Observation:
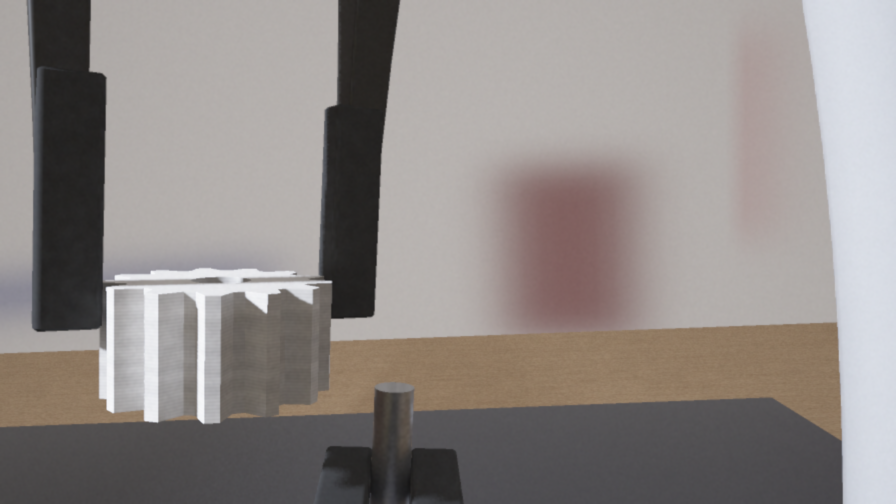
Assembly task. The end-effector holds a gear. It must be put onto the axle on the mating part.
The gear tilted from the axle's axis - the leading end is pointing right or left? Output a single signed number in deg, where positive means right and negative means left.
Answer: 1
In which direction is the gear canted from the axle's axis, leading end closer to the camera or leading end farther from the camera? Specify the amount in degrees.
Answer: 0°
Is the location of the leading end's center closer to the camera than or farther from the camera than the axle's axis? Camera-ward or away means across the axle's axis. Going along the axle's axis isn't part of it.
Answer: closer
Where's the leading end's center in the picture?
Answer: [220, 388]
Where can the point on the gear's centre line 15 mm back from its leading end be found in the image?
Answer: [221, 299]
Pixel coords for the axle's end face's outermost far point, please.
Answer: [392, 382]
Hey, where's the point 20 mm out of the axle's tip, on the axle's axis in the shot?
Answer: [399, 280]
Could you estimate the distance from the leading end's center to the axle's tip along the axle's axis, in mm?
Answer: 2 mm
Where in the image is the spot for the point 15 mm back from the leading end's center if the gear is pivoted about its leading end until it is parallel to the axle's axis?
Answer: [222, 299]
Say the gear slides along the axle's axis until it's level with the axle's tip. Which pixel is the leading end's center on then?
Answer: [219, 400]
